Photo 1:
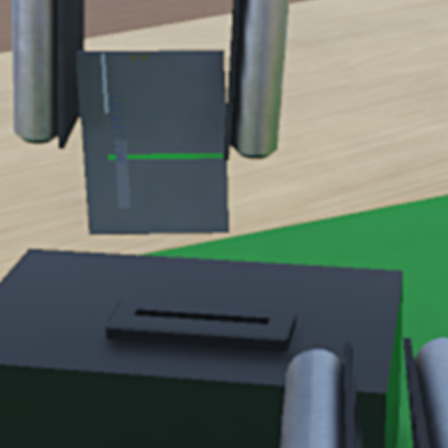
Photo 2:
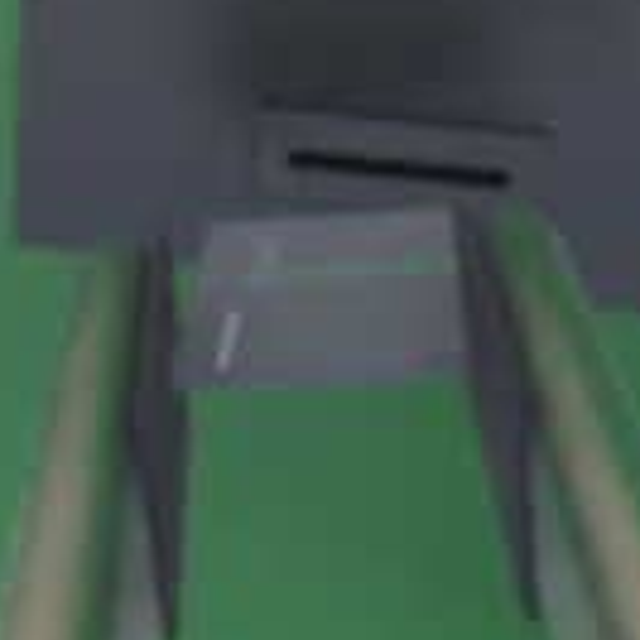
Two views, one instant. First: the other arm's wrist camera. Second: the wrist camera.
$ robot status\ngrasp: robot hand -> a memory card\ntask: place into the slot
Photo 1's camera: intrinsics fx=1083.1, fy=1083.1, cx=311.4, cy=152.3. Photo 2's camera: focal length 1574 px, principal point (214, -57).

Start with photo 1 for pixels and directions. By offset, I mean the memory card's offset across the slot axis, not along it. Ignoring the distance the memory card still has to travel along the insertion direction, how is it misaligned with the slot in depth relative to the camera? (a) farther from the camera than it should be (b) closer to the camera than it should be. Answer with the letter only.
a

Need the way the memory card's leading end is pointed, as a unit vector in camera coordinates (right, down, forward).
[0.00, 0.95, 0.32]

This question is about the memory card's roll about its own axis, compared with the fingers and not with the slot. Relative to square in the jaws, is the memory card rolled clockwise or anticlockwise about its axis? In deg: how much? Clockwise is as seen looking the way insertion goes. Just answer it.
0 degrees

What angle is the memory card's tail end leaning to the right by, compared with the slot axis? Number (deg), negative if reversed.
+1

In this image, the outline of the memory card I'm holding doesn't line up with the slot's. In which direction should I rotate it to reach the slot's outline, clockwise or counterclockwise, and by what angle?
Clockwise, 10°.

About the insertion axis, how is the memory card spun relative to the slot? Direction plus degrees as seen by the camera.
CCW 10°

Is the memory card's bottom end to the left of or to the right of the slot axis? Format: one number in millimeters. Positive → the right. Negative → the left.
-6

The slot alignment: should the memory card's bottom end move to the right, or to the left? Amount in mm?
right, 6 mm

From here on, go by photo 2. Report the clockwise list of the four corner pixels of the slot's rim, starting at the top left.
(287, 147), (510, 170), (508, 190), (286, 168)

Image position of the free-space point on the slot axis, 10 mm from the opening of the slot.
(397, 205)

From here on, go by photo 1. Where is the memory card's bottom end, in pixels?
(159, 232)

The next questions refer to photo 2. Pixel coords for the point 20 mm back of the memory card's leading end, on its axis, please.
(323, 309)

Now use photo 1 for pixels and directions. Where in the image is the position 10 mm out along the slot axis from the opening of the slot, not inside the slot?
(198, 266)

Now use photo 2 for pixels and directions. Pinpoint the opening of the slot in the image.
(397, 169)

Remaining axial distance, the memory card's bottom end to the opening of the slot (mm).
16 mm

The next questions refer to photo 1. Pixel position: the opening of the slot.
(201, 316)

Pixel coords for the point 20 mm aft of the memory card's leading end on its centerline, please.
(154, 121)

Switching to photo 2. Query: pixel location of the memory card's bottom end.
(331, 225)

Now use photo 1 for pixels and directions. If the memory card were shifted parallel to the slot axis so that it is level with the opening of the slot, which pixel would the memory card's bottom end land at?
(164, 314)

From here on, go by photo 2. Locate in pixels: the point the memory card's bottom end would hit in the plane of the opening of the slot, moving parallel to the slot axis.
(337, 164)

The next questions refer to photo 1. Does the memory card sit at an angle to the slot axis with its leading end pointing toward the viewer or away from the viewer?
toward

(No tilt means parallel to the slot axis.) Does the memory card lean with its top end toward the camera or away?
away

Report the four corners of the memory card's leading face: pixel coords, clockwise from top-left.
(90, 231), (229, 229), (229, 234), (88, 236)

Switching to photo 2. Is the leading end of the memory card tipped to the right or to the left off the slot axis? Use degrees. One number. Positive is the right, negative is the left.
0
